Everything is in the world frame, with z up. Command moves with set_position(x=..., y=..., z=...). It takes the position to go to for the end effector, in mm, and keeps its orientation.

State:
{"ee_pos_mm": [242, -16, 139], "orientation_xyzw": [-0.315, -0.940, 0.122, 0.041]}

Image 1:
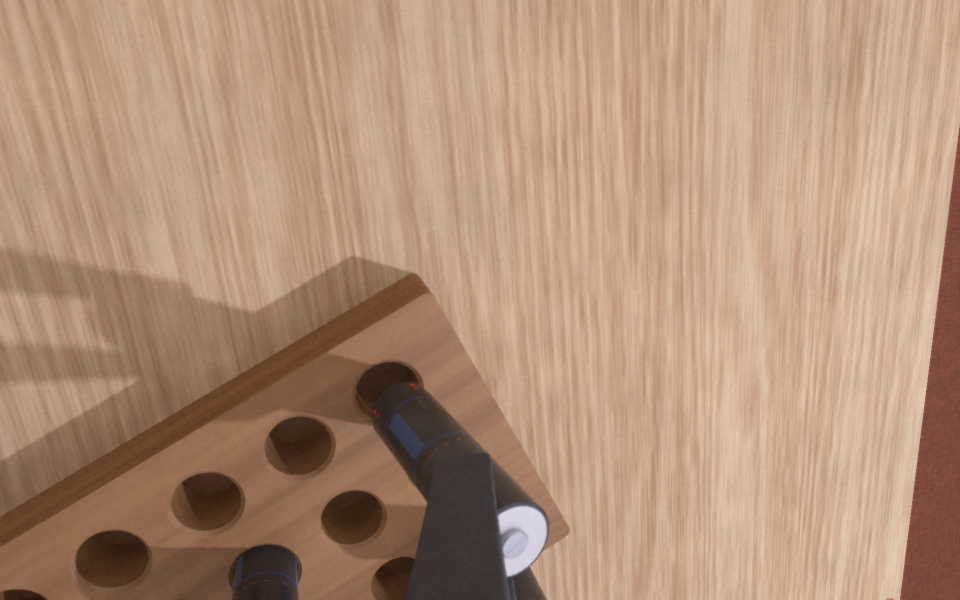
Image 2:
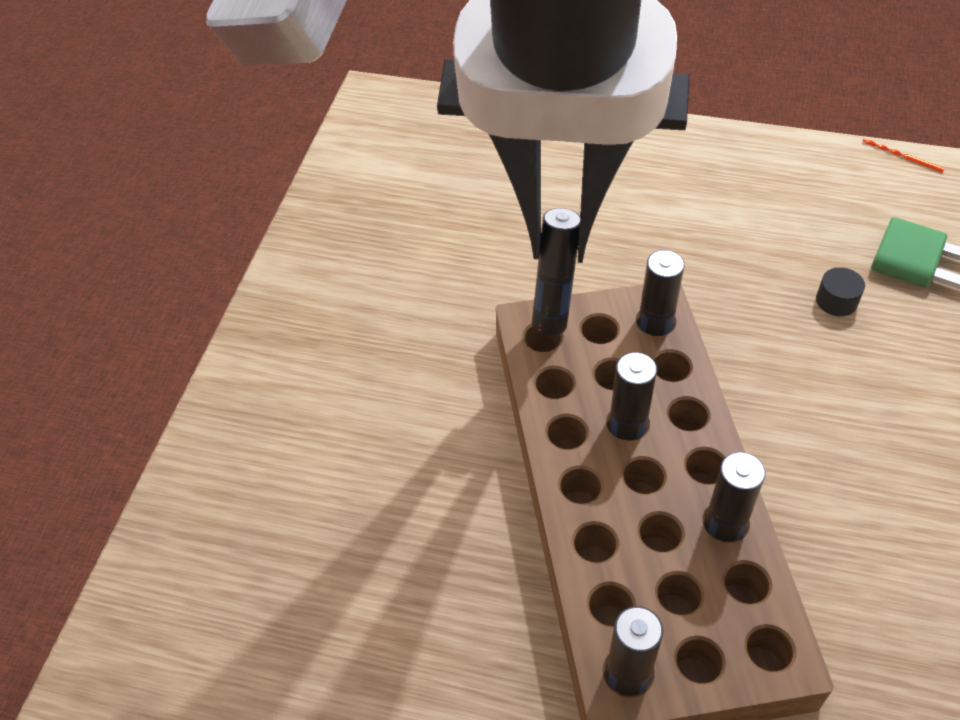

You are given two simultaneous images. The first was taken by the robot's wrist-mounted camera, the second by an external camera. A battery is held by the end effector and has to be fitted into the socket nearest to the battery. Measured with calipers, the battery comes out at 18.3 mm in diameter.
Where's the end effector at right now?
[242, -16, 139]

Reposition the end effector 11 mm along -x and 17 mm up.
set_position(x=231, y=-16, z=156)

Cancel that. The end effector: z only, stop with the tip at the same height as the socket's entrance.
set_position(x=242, y=-16, z=131)
